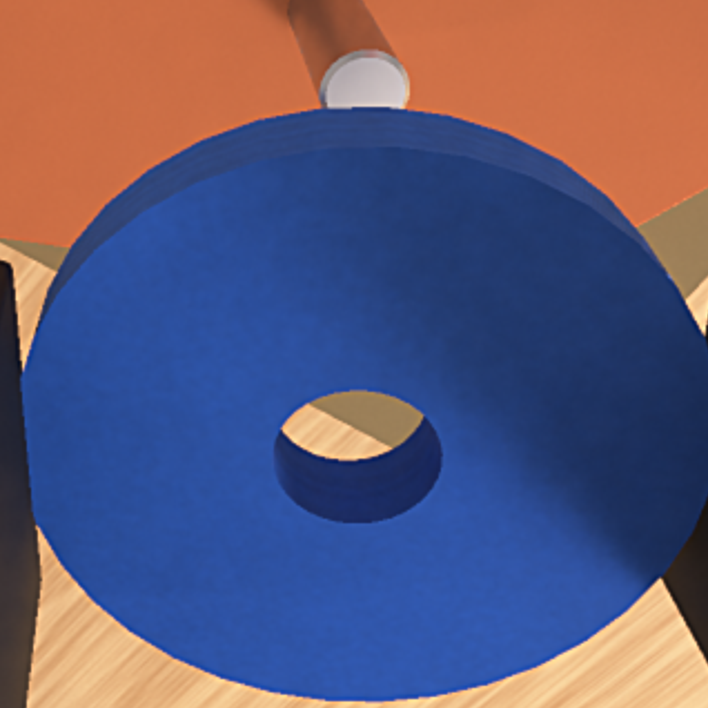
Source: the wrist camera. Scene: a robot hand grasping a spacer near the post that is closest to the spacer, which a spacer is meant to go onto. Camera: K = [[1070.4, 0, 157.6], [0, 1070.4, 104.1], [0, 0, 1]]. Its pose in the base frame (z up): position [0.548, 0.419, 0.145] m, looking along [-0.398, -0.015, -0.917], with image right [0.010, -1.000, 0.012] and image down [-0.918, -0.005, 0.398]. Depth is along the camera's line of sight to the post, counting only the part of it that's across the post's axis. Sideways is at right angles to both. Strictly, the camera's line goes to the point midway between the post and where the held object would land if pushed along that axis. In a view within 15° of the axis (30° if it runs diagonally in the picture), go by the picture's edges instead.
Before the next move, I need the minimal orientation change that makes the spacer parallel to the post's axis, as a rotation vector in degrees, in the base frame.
[5, 0, 0]

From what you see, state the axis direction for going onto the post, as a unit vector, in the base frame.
[0.00, 0.00, -1.00]

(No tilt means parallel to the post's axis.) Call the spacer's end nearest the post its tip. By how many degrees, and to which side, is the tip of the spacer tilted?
4° to the right

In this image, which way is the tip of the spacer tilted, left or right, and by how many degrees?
Right, 4 degrees

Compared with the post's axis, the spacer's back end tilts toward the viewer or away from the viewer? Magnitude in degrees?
toward, 2 degrees

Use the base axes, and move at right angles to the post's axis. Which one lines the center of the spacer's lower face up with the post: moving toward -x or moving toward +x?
+x

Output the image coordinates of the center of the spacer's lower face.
(348, 398)

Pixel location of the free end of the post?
(365, 94)

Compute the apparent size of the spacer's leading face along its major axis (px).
649 px

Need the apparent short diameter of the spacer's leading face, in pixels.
523 px

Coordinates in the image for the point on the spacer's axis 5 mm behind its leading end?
(356, 455)

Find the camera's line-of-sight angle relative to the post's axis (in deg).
26 degrees

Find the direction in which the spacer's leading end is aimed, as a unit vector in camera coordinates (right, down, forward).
[0.07, -0.39, 0.92]

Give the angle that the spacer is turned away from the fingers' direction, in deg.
4 degrees

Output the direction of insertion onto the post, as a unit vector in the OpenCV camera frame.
[-0.01, -0.40, 0.92]

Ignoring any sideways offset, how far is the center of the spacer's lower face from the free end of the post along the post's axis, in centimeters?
4.43 cm

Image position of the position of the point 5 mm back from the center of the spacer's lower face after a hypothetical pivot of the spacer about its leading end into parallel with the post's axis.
(364, 456)

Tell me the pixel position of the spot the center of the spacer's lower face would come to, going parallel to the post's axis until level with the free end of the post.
(269, 105)

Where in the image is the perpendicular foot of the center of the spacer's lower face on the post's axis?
(505, 381)

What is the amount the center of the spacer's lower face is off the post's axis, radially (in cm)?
0.94 cm
